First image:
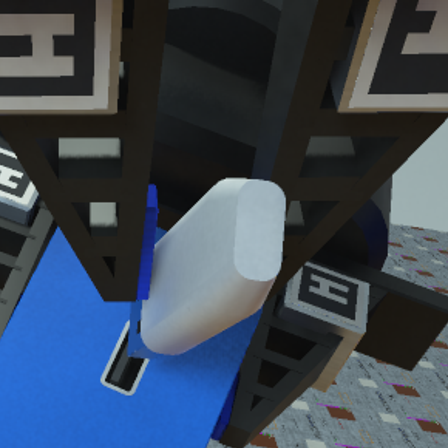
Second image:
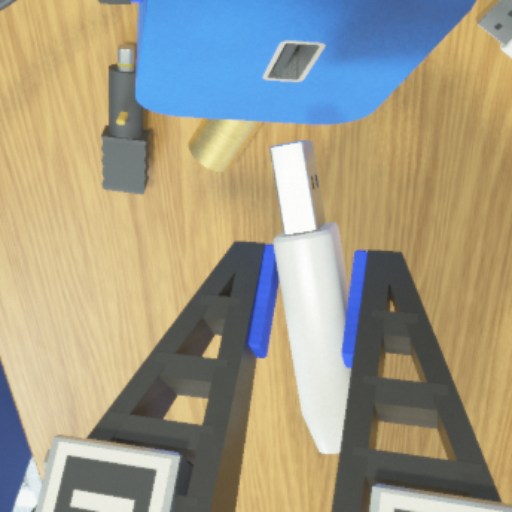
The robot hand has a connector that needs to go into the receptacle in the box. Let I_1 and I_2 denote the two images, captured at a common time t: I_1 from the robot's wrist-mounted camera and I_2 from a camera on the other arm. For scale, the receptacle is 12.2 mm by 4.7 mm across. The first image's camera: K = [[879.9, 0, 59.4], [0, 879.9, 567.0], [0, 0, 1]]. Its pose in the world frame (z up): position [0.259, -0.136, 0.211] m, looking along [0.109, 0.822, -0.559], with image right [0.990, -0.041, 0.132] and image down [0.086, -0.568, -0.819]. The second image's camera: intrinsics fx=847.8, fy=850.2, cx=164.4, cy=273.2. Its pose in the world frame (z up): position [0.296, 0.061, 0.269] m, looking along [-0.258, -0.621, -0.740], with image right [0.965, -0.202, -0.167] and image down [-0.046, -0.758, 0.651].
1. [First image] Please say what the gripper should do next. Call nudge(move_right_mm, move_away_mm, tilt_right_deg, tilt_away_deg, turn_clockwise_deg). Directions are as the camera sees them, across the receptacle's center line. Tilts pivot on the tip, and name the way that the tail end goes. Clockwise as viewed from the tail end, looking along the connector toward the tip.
nudge(0.0, -0.1, -12, 15, 22)

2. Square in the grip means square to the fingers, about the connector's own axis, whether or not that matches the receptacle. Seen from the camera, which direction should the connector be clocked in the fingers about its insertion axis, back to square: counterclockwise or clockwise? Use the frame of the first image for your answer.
counterclockwise

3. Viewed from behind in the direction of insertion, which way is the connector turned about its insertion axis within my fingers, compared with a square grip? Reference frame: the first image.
Clockwise
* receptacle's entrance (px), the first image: [130, 357]
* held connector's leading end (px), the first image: [143, 319]
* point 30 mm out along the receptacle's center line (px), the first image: [168, 248]
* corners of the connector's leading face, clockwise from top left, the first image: [132, 278], [159, 282], [154, 359], [126, 356]
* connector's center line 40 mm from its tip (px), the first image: [250, 237]
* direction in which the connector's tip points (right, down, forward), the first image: [-0.21, -0.05, 0.98]
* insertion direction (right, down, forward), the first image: [-0.09, 0.26, 0.96]
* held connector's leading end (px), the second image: [291, 143]
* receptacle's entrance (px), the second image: [292, 62]
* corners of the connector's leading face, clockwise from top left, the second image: [268, 146], [302, 140], [312, 140], [281, 146]
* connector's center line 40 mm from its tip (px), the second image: [338, 424]
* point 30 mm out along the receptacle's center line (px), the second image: [290, 274]
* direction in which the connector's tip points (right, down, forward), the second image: [-0.18, -0.98, -0.10]
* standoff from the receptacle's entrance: 12 mm
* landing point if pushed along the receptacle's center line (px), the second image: [292, 62]
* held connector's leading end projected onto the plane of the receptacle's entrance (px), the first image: [130, 356]
